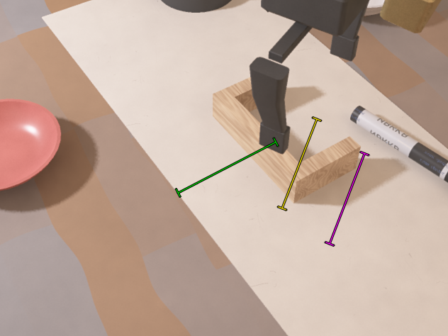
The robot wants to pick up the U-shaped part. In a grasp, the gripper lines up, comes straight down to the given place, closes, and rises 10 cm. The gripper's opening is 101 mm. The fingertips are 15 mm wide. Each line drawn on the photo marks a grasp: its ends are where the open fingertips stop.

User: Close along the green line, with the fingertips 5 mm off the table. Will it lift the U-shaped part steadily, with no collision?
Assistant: Yes
